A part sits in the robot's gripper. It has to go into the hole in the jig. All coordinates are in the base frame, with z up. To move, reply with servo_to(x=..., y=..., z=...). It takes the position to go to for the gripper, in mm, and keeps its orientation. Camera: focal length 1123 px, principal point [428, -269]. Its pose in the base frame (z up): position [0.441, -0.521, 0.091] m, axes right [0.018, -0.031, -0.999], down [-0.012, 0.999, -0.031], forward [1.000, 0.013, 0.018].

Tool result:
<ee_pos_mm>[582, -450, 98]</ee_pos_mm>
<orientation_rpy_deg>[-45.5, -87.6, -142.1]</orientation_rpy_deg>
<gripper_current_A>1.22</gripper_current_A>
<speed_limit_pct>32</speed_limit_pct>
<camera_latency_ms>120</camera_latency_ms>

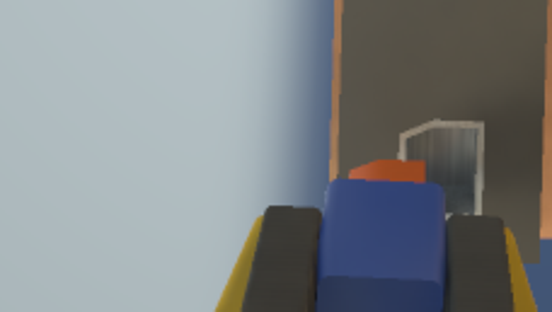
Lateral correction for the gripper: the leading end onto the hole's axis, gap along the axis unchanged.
servo_to(x=582, y=-450, z=90)
